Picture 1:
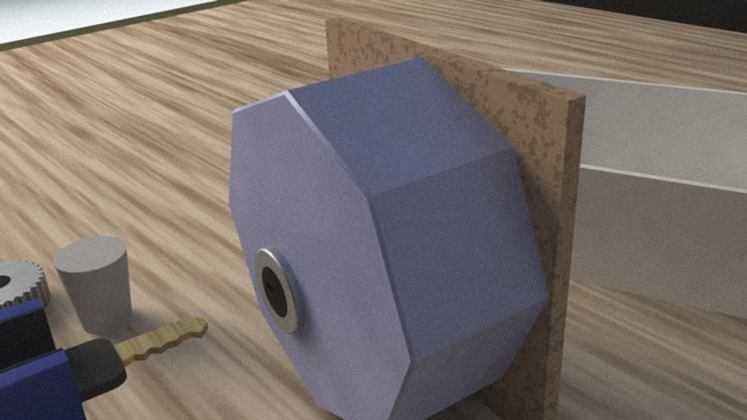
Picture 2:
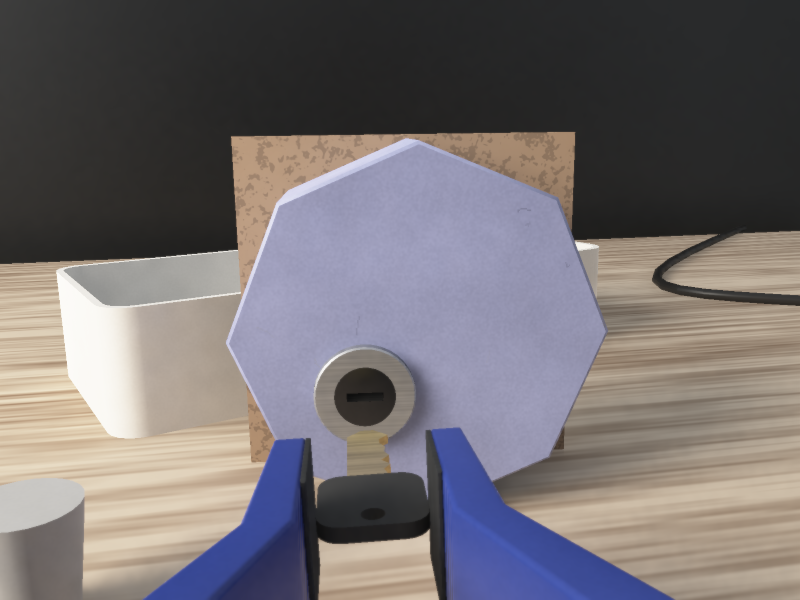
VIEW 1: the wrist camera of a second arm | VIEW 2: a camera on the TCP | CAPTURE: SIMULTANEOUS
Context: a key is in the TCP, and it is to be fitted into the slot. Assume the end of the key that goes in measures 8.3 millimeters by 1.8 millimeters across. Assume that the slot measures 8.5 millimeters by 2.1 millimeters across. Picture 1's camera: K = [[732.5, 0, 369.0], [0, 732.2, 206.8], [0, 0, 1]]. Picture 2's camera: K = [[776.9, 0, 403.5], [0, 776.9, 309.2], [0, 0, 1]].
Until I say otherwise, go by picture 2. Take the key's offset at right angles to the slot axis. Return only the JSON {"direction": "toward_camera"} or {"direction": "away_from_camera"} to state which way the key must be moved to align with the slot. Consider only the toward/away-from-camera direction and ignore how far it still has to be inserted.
{"direction": "toward_camera"}
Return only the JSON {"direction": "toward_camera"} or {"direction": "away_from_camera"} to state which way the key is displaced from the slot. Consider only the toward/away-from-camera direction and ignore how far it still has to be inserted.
{"direction": "away_from_camera"}
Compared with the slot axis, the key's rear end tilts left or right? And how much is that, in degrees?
0°
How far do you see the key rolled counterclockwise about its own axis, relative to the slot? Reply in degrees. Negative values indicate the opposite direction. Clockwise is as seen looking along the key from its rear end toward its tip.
2
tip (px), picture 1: (205, 323)
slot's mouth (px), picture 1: (274, 292)
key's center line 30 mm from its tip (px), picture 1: (84, 370)
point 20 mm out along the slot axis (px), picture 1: (202, 319)
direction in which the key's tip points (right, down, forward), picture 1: [0.83, -0.29, 0.47]
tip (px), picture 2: (367, 434)
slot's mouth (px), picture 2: (365, 397)
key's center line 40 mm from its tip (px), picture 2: (374, 532)
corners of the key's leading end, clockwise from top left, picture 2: (360, 430), (372, 430), (373, 438), (361, 439)
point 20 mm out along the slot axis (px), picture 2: (367, 429)
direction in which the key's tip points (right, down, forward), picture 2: [-0.07, -0.23, 0.97]
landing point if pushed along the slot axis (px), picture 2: (364, 402)
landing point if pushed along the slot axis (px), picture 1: (274, 296)
